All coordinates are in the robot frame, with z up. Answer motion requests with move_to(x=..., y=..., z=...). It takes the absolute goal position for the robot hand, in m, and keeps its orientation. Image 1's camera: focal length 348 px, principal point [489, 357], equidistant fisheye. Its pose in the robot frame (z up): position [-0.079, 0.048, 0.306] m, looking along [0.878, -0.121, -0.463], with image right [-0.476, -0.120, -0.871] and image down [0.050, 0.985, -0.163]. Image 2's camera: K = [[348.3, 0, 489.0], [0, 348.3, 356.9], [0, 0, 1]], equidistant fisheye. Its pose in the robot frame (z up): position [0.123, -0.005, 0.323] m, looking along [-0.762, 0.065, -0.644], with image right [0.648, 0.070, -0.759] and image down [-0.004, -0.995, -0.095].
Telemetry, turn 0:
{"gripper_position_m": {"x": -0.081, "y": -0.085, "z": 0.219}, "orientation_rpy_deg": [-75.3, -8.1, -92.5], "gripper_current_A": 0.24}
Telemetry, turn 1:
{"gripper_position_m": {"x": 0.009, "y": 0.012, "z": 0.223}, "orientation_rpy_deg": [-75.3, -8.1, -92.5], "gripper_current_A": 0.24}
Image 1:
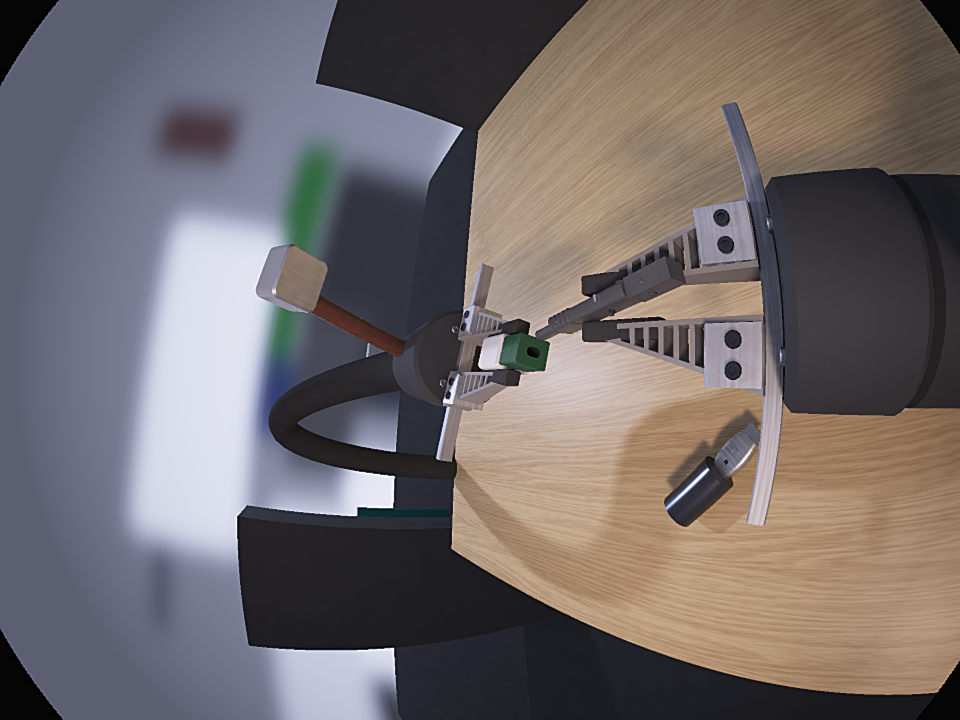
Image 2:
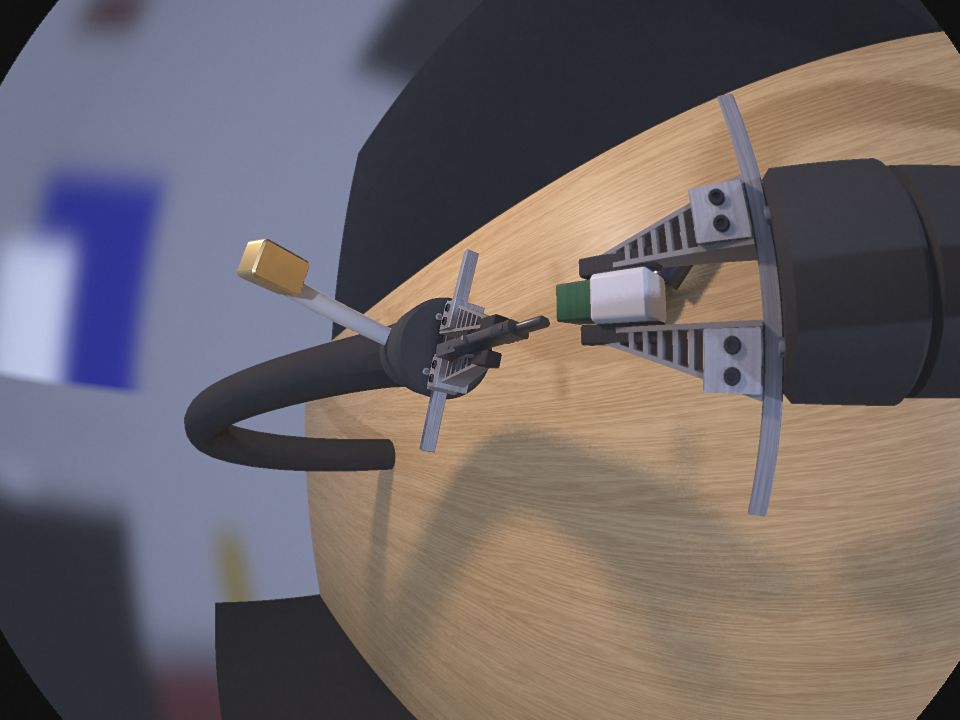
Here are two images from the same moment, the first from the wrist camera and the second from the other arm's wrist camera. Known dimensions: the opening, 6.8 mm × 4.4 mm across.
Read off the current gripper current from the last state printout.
0.24 A
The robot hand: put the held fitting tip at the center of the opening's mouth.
move_to(x=0.018, y=0.018, z=0.220)
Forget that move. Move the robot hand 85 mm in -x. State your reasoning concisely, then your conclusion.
Now at {"x": 0.009, "y": 0.012, "z": 0.223}
Move by {"x": -0.085, "y": 0.000, "z": 0.000}
x: 0.009 - 0.085 = -0.076
y: 0.012 + 0.000 = 0.012
z: 0.223 + 0.000 = 0.223
Answer: move_to(x=-0.076, y=0.012, z=0.223)
